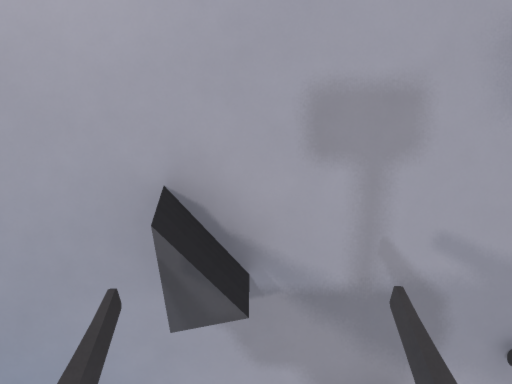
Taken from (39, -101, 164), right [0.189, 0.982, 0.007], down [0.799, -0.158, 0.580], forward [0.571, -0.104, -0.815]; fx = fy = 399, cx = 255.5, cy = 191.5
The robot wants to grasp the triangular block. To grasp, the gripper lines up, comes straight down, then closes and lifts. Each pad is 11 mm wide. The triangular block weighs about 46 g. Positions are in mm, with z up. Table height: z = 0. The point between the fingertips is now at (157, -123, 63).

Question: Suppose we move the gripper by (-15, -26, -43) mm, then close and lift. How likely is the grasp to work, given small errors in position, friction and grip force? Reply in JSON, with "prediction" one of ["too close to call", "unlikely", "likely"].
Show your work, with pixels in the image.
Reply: Open fingertips: (78, 207) and (307, 205)
Their height above the table: 20 mm
Way in: clear.
The fingers overlap it by 11 mm from their tips.
Width at the pads: 2 mm
Once gripped, the pads press on it about 15° from head-on.
Weight: about 46 g
Center of mass: (195, 273), 47 mm horizontally from the middle of where it's gripped
The pads can hold that.
Answer: {"prediction": "likely"}

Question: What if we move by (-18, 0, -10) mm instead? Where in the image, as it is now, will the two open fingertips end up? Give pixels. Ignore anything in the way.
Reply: (108, 244) and (384, 241)

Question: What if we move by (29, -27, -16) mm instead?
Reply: (96, 317) and (321, 315)

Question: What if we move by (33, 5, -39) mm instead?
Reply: (174, 275) and (379, 273)

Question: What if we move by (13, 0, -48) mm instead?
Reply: (155, 237) and (364, 235)

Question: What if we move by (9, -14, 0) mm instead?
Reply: (94, 314) and (356, 312)

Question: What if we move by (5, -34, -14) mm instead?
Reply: (55, 288) and (300, 286)
